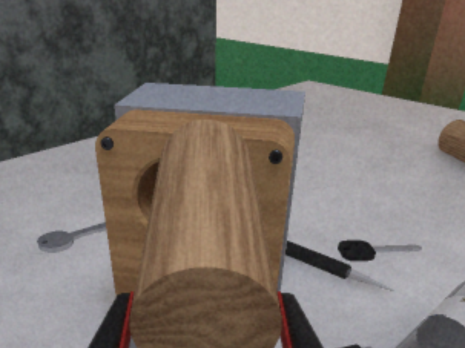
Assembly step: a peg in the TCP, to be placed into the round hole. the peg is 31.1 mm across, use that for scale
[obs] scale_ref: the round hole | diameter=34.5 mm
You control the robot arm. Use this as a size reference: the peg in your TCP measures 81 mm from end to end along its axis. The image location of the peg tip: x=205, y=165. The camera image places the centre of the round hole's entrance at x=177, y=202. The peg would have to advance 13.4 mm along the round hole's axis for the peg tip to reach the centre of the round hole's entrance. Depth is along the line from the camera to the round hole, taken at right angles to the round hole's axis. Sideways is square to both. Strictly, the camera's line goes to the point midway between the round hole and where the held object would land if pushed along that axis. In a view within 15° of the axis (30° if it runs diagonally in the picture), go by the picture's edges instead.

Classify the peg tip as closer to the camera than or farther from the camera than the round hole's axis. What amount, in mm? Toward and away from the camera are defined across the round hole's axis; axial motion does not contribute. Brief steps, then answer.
Tip at x=205, y=165, round hole at x=177, y=202
Gap along the axis ≈ 13.4 mm
Pushed straight in, it lands at x=213, y=152
Its miss has a component of 62.1 px closer to the camera
Scale that way ≈ 2.4 px/mm
Offset = 62.1 / 2.4 = 25.9 mm
Final answer: closer, 25.9 mm
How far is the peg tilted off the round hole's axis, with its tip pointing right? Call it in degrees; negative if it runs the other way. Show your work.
Tip at x=205, y=165
50 mm back along its center line: x=205, y=245
If it were straight, that would be at x=164, y=236
The difference has a component of 39.6 px right
At about 3.9 px/mm, that's 39.6 / 3.9 = 10.2 mm
Its back end leans asin(10.2 / 50) = 12° that way, so its tip points left
Final answer: -12
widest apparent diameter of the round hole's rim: 88 px
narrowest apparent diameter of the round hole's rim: 76 px
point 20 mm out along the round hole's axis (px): x=162, y=226
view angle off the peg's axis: 23°
